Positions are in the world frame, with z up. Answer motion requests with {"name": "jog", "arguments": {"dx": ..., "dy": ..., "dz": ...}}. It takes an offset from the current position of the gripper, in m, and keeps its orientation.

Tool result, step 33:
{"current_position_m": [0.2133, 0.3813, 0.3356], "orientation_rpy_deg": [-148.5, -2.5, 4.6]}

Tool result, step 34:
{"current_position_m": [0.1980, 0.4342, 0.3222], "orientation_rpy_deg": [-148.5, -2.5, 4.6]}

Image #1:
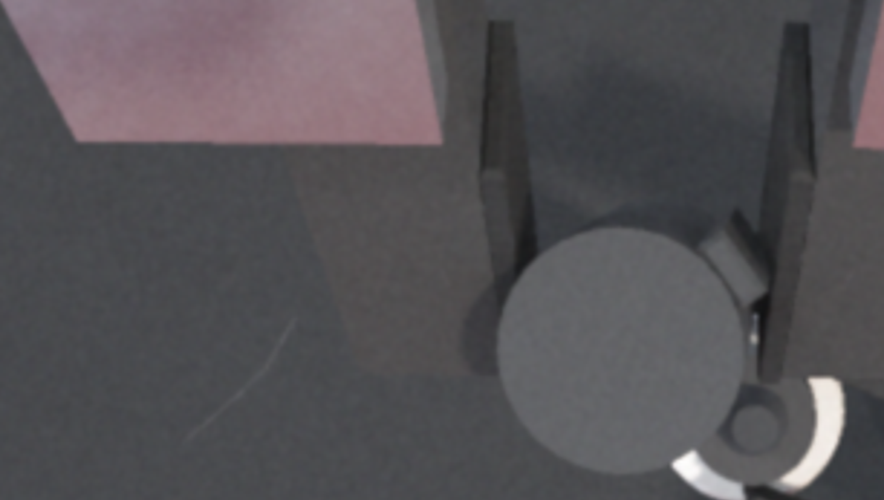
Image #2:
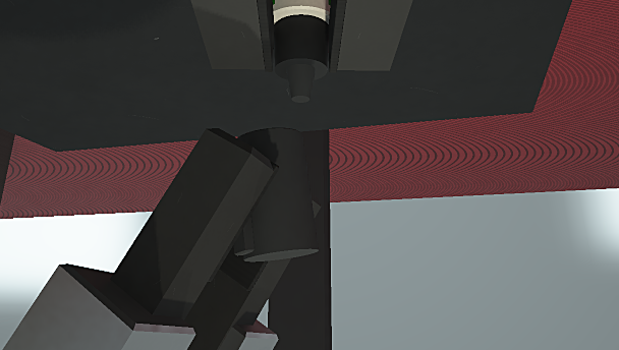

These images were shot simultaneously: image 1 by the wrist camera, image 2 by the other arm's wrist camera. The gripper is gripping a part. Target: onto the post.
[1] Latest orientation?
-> [-148.5, -2.5, 4.6]

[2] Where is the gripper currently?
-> [0.1980, 0.4342, 0.3222]

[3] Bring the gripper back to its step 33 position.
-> {"name": "jog", "arguments": {"dx": 0.0153, "dy": -0.0529, "dz": 0.0134}}
